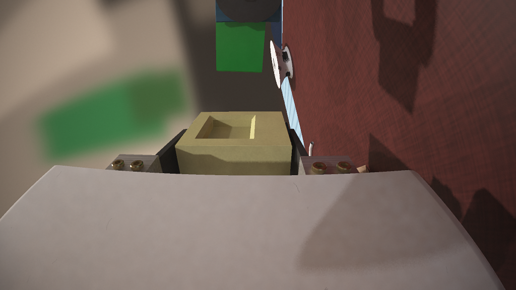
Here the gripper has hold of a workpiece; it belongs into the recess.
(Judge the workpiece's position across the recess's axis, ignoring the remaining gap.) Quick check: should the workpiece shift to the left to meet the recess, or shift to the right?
It should shift to the left.
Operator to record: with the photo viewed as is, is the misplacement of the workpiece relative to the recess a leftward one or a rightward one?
Rightward
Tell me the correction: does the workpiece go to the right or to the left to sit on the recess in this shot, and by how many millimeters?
To the left, 7 millimeters
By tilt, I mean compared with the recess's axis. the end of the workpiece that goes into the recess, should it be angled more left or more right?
right
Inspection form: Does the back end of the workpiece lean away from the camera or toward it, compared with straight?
The back end leans 13° toward the camera.
